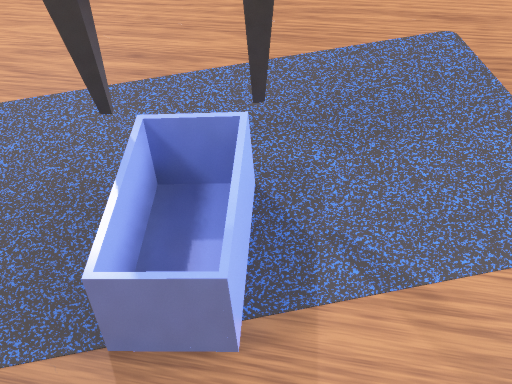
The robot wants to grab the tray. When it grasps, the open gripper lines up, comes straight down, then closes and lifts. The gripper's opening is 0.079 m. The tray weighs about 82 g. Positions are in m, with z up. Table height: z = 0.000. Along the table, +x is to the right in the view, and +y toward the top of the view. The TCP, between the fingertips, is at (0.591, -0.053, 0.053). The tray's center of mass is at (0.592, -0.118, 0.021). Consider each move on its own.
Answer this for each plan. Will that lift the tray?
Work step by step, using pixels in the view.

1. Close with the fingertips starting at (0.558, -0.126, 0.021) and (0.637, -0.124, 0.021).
Open fingertips: (117, 242) and (271, 232)
Their height above the table: 0.021 m
Way in: clear.
The fingers overlap it by 0.030 m from their tips.
Width at the pads: 0.063 m
Once gripped, the pads press on it head-on.
Weight: about 82 g
Center of mass: (184, 229), 0.007 m horizontally from the middle of where it's gripped
The pads can hold that.
Answer: Yes

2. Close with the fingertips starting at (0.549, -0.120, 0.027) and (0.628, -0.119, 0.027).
Open fingertips: (98, 228) and (252, 217)
Their height above the table: 0.027 m
Way in: clear.
The fingers overlap it by 0.024 m from their tips.
Width at the pads: 0.063 m
Once gripped, the pads press on it about 5° from head-on.
Weight: about 82 g
Center of mass: (184, 229), 0.003 m horizontally from the middle of where it's gripped
The pads can hold that.
Answer: Yes

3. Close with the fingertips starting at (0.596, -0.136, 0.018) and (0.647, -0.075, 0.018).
Open fingertips: (190, 257) and (287, 174)
Their height above the table: 0.018 m
Way in: clear.
The fingers overlap it by 0.033 m from their tips.
Width at the pads: 0.022 m
Once gripped, the pads press on it head-on.
Weight: about 82 g
Center of mass: (184, 229), 0.033 m horizontally from the middle of where it's gripped
The pads can hold that.
Answer: Yes

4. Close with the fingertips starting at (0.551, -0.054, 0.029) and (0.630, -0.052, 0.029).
Open fingertips: (121, 145) and (256, 135)
Their height above the table: 0.029 m
Way in: clear.
The fingers overlap it by 0.022 m from their tips.
They meet a corner or a slope.
That's too steep for friction to hold.
Answer: No

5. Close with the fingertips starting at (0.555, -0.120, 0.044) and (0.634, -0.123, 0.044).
Open fingertips: (102, 202) and (260, 197)
Their height above the table: 0.044 m
Way in: clear.
The fingers overlap it by 0.007 m from their tips.
Width at the pads: 0.062 m
Once gripped, the pads press on it head-on.
Weight: about 82 g
Center of mass: (184, 229), 0.006 m horizontally from the middle of where it's gripped
The pads can hold that.
Answer: Yes
